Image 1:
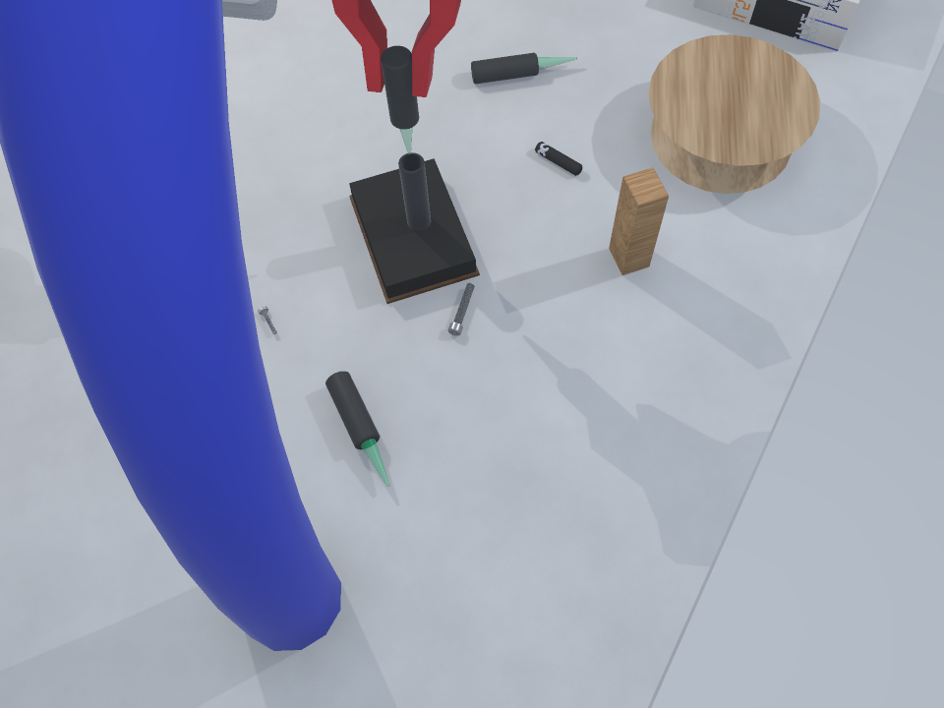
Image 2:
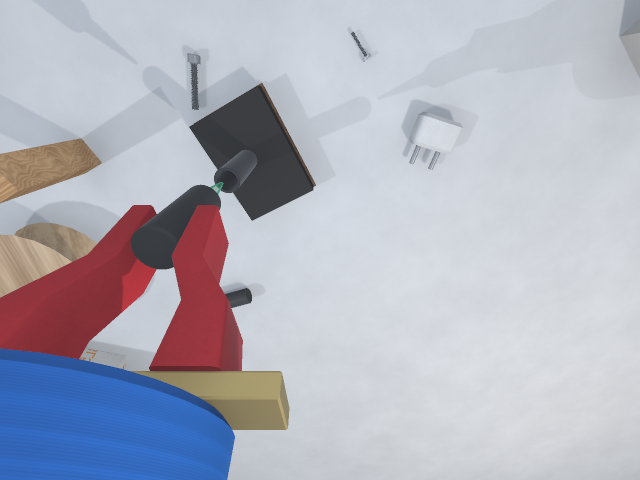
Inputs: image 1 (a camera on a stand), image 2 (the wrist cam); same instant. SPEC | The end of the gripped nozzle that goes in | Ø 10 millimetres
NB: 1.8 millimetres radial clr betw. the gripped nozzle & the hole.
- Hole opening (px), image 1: [411, 162]
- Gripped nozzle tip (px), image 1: [409, 153]
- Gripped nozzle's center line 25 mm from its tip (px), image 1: [405, 127]
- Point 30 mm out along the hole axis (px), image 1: [407, 132]
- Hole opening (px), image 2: [226, 180]
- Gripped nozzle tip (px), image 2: [221, 183]
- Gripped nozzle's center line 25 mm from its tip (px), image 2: [208, 196]
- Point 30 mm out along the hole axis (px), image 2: [212, 195]
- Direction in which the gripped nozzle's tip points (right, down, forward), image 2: [-0.03, -0.45, 0.89]
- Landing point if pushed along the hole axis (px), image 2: [226, 178]
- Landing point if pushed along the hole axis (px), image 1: [411, 164]
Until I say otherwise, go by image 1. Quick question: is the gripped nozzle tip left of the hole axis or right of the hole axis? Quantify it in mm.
0.4 mm left
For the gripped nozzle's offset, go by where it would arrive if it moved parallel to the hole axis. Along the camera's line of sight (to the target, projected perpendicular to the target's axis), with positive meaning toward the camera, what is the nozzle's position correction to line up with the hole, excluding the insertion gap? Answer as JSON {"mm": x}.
{"mm": -1.5}
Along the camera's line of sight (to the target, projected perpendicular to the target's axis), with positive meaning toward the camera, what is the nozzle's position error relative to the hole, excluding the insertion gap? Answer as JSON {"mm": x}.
{"mm": 1.5}
